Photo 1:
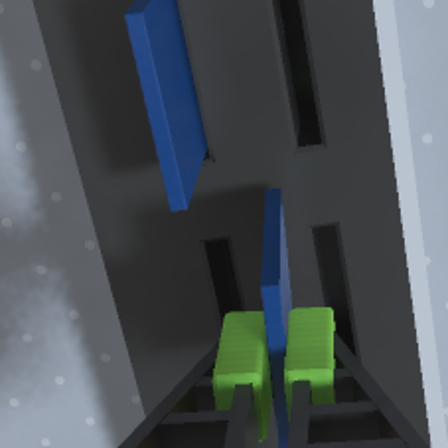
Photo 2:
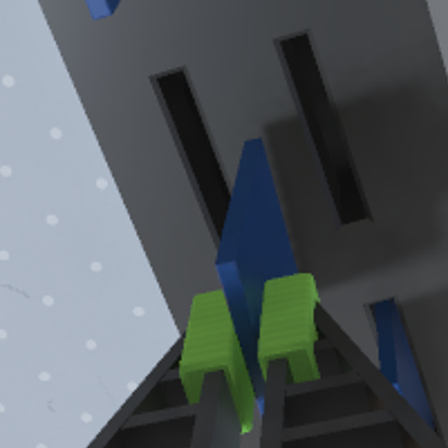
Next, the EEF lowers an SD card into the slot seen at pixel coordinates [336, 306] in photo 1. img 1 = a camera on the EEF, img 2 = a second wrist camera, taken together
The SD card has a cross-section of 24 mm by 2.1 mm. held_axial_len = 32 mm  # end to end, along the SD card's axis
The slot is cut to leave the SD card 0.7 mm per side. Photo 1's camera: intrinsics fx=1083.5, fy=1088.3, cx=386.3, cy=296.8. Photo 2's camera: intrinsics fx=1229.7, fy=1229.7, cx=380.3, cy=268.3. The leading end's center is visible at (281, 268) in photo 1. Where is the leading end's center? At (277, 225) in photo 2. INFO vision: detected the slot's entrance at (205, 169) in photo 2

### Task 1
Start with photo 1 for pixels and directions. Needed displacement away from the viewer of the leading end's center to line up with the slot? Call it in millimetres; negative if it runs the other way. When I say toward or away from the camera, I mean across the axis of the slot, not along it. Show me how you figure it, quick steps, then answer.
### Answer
Photo 1: leading end at (281, 268), slot at (336, 306)
Photo 2: leading end at (277, 225), slot at (205, 169)
Let g be the gap along the axis, d the offset away from photo 1's camera, and s the offset to the right in photo 1
s ≈ -8.2 mm
In photo 1 it looks -5.4 mm out along the axis: 0.46 g + 0.89 d + 0.05 s = -5.4
In photo 2 it looks 4.8 mm out along the axis: 0.39 g - 0.87 d + 0.31 s = 4.8
Solving: g = 2.9 mm, d = -7.1 mm
So: 7.1
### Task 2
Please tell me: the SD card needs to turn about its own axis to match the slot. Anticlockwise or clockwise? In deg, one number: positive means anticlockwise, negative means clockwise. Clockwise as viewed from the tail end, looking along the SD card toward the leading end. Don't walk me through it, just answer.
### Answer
5
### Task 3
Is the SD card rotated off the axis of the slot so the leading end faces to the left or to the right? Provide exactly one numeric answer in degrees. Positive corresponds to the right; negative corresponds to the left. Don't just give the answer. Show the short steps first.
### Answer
Leading end at (281, 268)
30 mm back along its center line: (280, 372)
If it were straight, that would be at (269, 377)
The difference has a component of 10.1 px to the right
At about 8.54 px/mm, that's 10.1 / 8.54 = 1.2 mm
Its tail end leans asin(1.2 / 30) = 2° that way, so its leading end points to the left
So: -2
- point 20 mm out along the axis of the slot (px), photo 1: (336, 376)
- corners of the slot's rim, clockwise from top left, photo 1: (311, 229), (335, 226), (359, 377), (337, 380)
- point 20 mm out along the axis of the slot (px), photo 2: (189, 238)
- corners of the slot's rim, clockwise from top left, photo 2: (155, 79), (182, 71), (251, 253), (226, 260)
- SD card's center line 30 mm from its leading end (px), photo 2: (257, 354)
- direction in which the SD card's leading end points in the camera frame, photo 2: [0.00, -0.48, 0.88]
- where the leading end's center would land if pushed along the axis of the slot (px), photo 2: (277, 216)
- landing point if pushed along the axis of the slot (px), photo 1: (282, 259)
